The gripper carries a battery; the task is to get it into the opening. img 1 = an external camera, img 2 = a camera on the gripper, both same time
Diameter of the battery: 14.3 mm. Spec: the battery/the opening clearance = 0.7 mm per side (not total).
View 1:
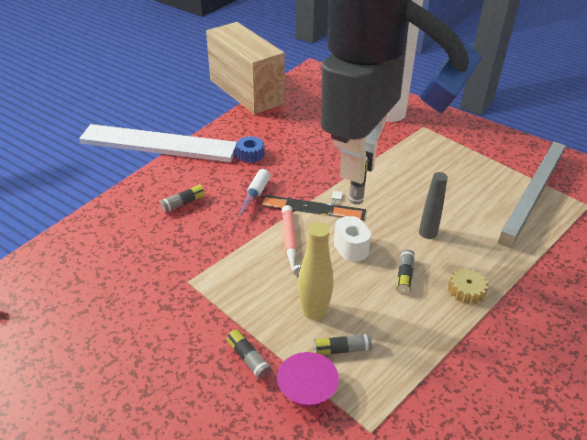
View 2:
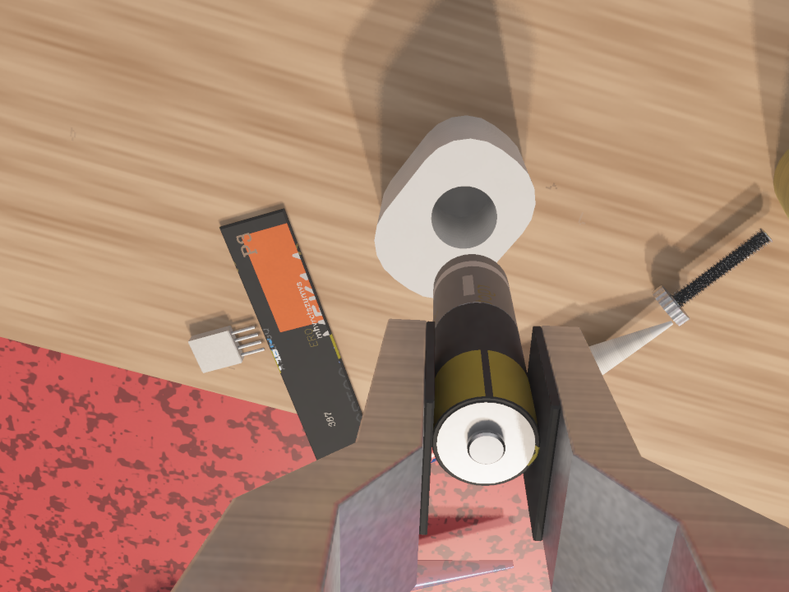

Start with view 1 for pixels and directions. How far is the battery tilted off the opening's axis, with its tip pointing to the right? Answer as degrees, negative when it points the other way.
0

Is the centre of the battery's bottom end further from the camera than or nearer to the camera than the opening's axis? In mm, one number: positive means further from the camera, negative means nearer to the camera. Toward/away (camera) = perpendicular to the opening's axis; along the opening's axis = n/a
+0.1

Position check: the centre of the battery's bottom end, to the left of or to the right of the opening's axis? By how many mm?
Left, 0.2 mm

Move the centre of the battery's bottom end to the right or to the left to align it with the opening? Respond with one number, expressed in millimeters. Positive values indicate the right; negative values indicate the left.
+0.2
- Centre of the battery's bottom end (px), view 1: (356, 200)
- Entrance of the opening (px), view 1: (353, 231)
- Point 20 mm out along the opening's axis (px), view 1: (354, 216)
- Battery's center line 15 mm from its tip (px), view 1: (357, 188)
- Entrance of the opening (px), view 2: (464, 217)
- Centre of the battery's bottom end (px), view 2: (470, 288)
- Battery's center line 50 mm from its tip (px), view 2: (485, 444)
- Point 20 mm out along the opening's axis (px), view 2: (467, 248)
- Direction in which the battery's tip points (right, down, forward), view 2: [0.05, -0.42, 0.91]
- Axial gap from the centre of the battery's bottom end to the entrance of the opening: 40.7 mm
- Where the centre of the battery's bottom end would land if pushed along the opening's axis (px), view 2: (464, 218)
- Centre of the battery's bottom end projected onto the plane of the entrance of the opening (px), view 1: (352, 231)
